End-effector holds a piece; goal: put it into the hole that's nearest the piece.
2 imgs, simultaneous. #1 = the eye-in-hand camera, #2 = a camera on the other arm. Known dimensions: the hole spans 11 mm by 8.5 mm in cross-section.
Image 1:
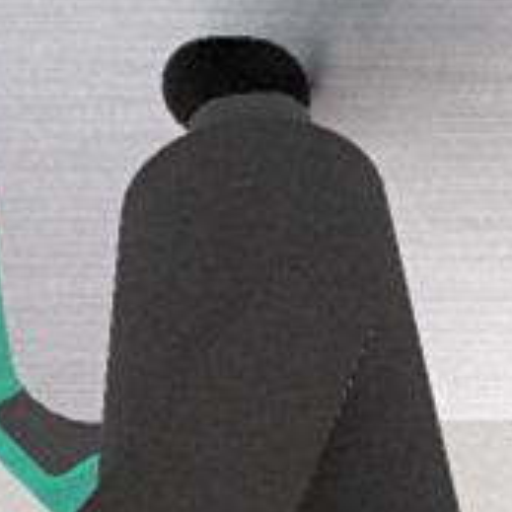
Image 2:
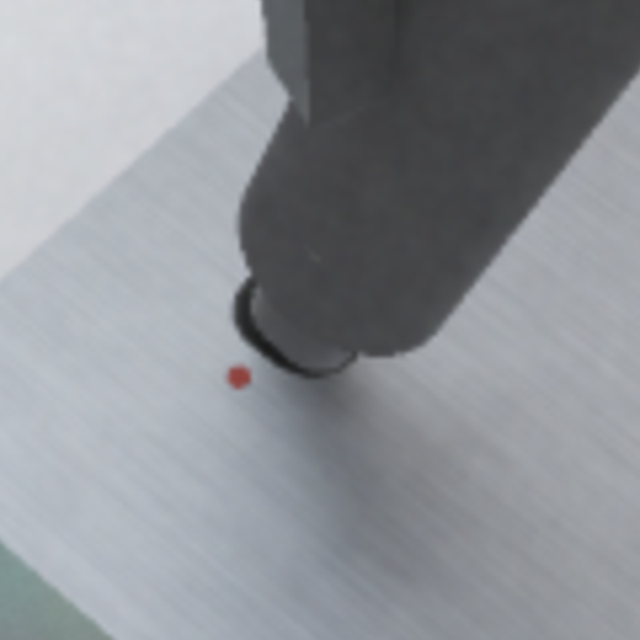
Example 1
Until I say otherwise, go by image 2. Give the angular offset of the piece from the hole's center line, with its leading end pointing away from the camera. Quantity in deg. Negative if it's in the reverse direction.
+9

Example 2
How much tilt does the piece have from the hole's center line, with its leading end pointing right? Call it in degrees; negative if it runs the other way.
-11

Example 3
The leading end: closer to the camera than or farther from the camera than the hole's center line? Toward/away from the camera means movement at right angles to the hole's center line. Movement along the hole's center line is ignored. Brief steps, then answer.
Image 2: leading end at (304, 320), hole at (299, 319)
Image 1: leading end at (251, 134), hole at (236, 90)
Let g be the gap along the axis, d the offset away from image 2's camera, and s the offset to the right in image 2
s ≈ 0.4 mm
In image 2 it looks -0.1 mm out along the axis: 0.5 g + 0.87 d = -0.1
In image 1 it looks 2.8 mm across the axis (right is positive): -0.97 d + 0.24 s = 2.8
Solving: g = 4.7 mm, d = -2.8 mm
Final answer: Closer
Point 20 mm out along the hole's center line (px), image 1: (166, 190)
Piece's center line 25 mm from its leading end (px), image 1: (260, 269)
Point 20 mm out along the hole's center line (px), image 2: (304, 188)
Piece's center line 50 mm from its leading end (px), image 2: (469, 55)
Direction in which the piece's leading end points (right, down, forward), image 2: [-0.21, 0.32, 0.92]
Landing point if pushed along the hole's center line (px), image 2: (303, 349)
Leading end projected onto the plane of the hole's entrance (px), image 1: (264, 112)

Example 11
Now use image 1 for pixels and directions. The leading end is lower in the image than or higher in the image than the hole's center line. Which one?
Lower

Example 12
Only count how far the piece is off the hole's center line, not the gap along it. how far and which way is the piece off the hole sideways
2.0 mm right

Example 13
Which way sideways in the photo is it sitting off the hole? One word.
right
